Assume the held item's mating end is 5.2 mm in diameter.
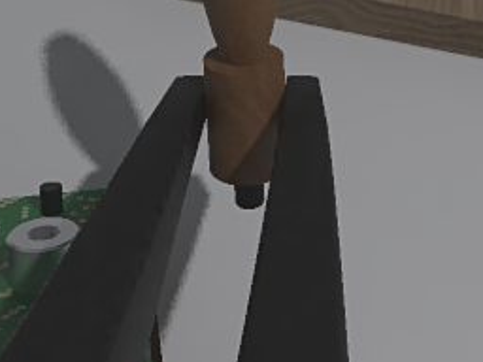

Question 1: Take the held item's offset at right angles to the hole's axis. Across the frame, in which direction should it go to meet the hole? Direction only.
left
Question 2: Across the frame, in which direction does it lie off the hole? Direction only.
right
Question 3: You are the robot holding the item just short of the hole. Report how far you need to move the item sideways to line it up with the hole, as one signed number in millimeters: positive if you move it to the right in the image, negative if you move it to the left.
-34.9 mm
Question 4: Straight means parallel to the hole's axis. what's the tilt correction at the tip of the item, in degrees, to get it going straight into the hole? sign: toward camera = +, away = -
+7°
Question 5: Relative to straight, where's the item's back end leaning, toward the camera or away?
It's leaning toward the camera.
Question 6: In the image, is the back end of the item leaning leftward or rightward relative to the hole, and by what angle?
Leftward, 2°
